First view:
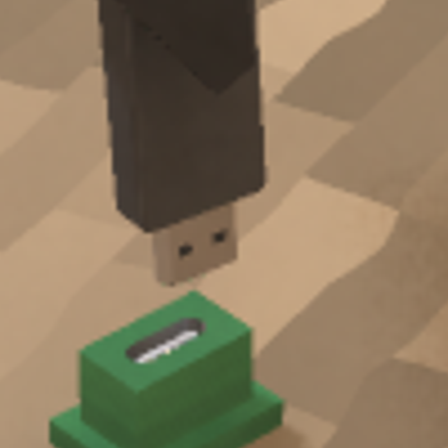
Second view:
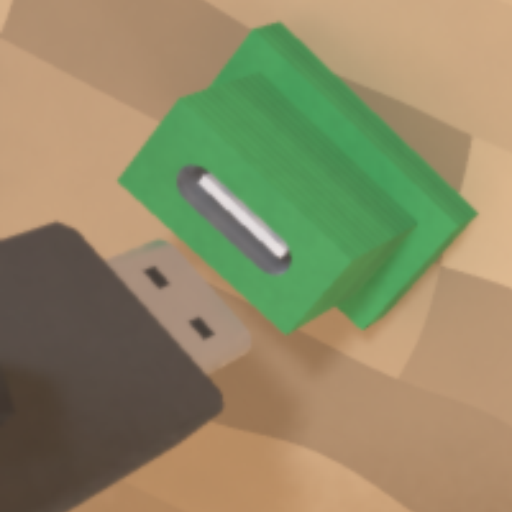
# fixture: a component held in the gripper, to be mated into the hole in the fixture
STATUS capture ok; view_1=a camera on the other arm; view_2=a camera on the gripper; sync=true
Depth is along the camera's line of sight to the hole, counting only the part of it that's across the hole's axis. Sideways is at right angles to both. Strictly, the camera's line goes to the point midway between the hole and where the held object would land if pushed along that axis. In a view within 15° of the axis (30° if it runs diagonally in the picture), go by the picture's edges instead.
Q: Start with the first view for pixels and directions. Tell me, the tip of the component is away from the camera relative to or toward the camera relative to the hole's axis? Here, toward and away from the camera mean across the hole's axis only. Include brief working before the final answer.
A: The first view: tip at (197, 269), hole at (166, 339)
The second view: tip at (200, 297), hole at (234, 220)
Let g be the gap along the axis, d the offset away from the first view's camera, and s the offset to the right in the first view
s ≈ 2.8 mm
In the first view it looks 6.2 mm out along the axis: 0.8 g + 0.6 d = 6.2
In the second view it looks 3.9 mm out along the axis: 0.66 g - 0.7 d + 0.27 s = 3.9
Solving: g = 6.5 mm, d = 1.6 mm
Answer: away
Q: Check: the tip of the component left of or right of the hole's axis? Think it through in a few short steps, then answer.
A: Tip at (197, 269), hole at (166, 339)
Gap along the axis ≈ 6.5 mm
Pushed straight in, it lands at (197, 328)
Its miss has a component of 31.3 px right
Scale that way ≈ 11.12 px/mm
Offset = 31.3 / 11.12 = 2.8 mm
Answer: right
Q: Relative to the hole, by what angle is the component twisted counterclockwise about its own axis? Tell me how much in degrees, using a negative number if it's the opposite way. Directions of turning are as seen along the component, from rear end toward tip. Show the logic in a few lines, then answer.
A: Across its tip, its midline runs from (158, 285) to (235, 254)
Matched to the hole, that would run from (162, 287) to (231, 252)
So it's rolled about 8° clockwise
Answer: -8
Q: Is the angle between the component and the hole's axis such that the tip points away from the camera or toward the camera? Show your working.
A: If it were straight, the component would be seen about 54° from end-on
It's seen about 59° from end-on
Its rear end leans 59 - 54 = 5° away from the camera, so its tip points toward the camera
Answer: toward
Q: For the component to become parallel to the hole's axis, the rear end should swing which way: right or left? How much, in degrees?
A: right, 3°
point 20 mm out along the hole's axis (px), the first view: (163, 152)
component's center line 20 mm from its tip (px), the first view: (182, 69)
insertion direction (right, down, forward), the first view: [0.01, 0.80, 0.61]
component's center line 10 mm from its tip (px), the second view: (85, 351)
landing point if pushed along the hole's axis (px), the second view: (268, 262)
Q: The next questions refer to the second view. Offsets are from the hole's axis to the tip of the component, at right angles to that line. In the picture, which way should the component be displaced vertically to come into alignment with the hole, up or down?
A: Up
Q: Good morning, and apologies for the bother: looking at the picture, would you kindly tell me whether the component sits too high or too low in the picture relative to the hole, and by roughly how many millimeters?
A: Too low, by 3.2 mm
